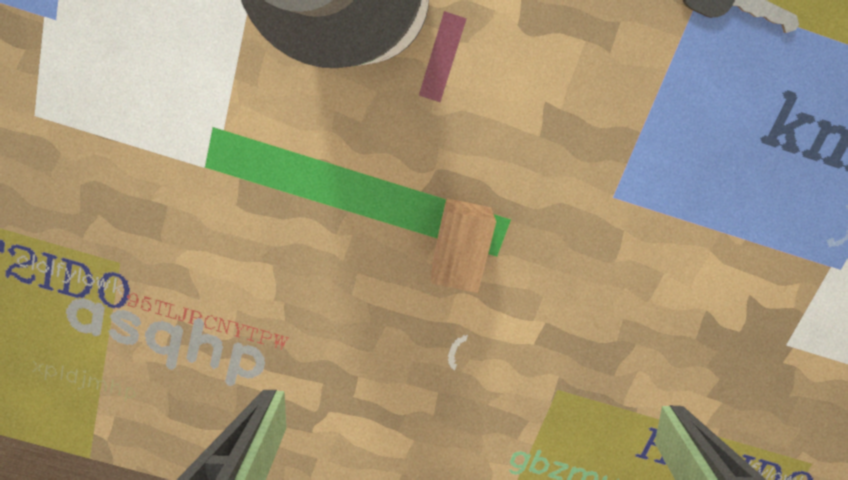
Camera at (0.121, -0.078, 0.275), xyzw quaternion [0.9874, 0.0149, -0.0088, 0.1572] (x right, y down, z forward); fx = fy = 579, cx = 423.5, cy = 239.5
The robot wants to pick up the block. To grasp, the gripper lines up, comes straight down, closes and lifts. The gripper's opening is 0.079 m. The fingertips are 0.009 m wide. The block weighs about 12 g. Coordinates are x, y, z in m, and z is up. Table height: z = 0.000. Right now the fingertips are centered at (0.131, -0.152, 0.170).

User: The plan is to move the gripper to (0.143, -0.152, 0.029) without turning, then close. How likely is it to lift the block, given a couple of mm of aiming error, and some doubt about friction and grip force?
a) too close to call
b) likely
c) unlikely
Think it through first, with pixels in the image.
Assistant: Open fingertips: (391, 223) and (569, 230)
Their height above the table: 0.029 m
Way in: clear.
Between the pads: nothing. They close 0.004 m short of it.
Answer: c

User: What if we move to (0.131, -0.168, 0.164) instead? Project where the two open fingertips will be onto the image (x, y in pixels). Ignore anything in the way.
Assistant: (295, 455) and (638, 469)

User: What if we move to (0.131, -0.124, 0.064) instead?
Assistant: (353, 179) and (565, 186)

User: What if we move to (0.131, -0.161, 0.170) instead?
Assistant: (288, 445) and (651, 460)

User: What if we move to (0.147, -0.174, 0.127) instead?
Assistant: (380, 388) and (648, 399)

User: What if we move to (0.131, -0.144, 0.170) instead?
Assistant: (284, 375) and (663, 390)

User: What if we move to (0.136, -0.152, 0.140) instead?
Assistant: (330, 343) and (633, 355)

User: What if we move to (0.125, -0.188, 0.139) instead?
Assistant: (299, 454) and (578, 465)

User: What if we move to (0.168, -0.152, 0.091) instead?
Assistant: (451, 277) and (683, 286)
